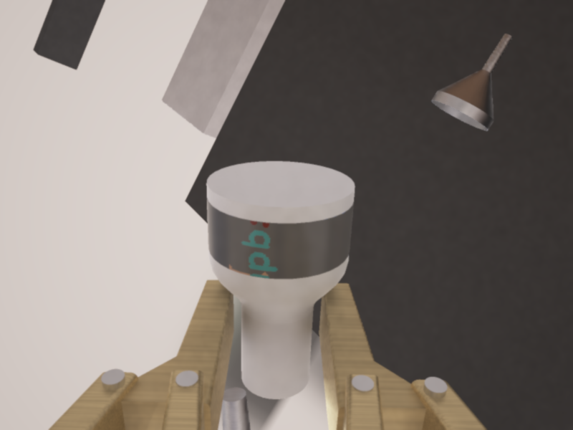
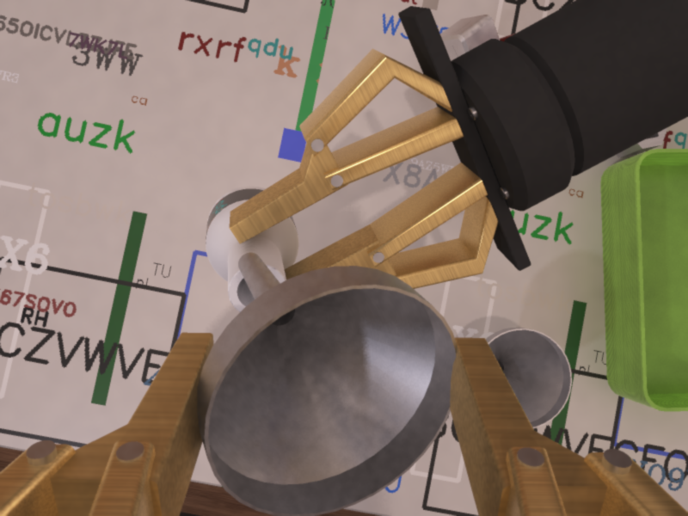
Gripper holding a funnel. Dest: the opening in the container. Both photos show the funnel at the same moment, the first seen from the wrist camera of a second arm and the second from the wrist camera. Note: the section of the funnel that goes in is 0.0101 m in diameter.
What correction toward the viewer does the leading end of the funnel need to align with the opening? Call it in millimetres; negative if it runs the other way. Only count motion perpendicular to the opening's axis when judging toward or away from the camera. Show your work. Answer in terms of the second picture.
The second picture: leading end at [249, 263], opening at [258, 291]
The first picture: leading end at [233, 394], opening at [275, 375]
Let g be the gap along the axis, d the offset away from the second picture's camera, and s the offset to the right in the second picture
s ≈ -2.0 mm
In the second picture it looks -10.0 mm out along the axis: 0.46 g + 0.89 d + 0.01 s = -10.0
In the first picture it looks 5.9 mm out along the axis: 0.76 g - 0.28 d + 0.58 s = 5.9
Solving: g = 4.3 mm, d = -13.5 mm
Answer: -13.5

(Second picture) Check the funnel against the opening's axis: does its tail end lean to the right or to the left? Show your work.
Leading end at [249, 263]
50 mm back along its center line: [295, 334]
If it were straight, that would be at [256, 340]
The difference has a component of 38.7 px to the right
At about 3.72 px/mm, that's 38.7 / 3.72 = 10.4 mm
Its tail end leans asin(10.4 / 50) = 12° that way, so its leading end points to the left
Answer: right

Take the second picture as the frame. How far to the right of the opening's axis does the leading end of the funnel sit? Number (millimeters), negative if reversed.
-2.0
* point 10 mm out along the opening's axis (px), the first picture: [274, 400]
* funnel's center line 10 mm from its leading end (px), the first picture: [236, 422]
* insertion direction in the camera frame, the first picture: [0.03, -0.93, -0.37]
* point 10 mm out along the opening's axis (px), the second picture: [259, 304]
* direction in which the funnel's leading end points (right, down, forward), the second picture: [-0.39, -0.38, 0.84]
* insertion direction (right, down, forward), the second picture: [-0.19, -0.40, 0.90]
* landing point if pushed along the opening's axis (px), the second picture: [249, 258]
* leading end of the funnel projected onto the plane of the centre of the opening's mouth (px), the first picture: [233, 383]

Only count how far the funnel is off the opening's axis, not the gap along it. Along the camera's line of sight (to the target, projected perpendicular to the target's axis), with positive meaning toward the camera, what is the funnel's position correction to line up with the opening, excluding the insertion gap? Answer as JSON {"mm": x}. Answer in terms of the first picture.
{"mm": -3.3}

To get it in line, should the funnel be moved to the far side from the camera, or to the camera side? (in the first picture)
To the far side from the camera, 3.3 mm.
